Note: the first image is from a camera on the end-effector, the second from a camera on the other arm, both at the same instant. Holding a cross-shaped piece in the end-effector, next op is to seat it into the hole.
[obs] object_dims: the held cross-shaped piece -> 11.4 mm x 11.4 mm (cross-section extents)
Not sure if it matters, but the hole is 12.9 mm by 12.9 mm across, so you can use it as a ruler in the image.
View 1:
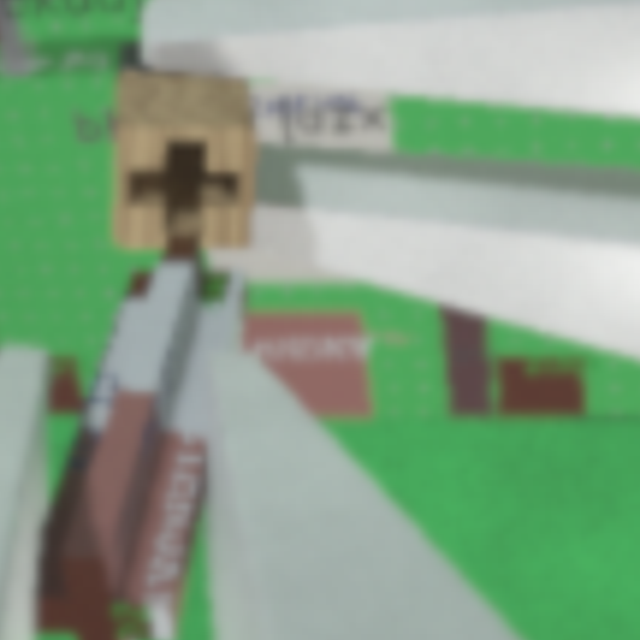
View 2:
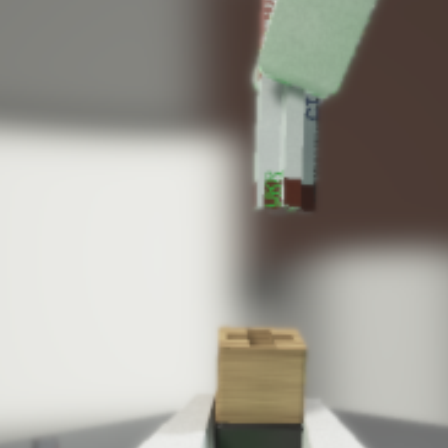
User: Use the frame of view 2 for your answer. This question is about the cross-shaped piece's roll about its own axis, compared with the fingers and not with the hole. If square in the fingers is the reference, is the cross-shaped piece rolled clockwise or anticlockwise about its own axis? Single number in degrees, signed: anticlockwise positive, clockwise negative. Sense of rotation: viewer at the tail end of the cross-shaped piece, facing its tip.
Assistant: 8
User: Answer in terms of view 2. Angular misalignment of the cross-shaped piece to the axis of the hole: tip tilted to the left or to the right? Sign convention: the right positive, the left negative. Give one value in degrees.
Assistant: 0
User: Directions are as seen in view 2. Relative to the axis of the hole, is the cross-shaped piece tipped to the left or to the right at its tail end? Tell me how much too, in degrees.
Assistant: 0 degrees
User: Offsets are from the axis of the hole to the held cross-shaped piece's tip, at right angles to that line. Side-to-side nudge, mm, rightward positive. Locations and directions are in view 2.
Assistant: -3.4 mm
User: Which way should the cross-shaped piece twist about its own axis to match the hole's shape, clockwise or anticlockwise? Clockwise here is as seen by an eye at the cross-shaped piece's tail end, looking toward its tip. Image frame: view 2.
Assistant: clockwise
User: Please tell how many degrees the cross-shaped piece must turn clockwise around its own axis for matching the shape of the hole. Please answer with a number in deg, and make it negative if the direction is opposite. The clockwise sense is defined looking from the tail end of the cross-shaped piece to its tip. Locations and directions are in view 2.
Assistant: 8
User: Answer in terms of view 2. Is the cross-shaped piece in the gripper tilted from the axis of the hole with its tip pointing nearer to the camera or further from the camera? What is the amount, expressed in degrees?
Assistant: nearer, 11 degrees
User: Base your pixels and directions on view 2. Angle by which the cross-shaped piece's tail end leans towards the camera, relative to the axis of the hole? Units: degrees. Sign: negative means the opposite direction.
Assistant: -11
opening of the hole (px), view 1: (184, 189)
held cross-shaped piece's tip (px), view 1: (190, 284)
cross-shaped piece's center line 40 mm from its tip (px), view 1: (105, 578)
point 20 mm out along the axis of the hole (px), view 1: (190, 288)
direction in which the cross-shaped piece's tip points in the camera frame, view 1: [0.21, -0.38, 0.90]
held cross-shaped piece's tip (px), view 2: (283, 211)
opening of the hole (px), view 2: (260, 337)
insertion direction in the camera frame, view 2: [-0.04, 0.99, 0.11]
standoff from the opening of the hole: 24.3 mm
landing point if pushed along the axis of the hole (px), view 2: (277, 337)
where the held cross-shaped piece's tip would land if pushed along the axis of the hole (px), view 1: (183, 163)
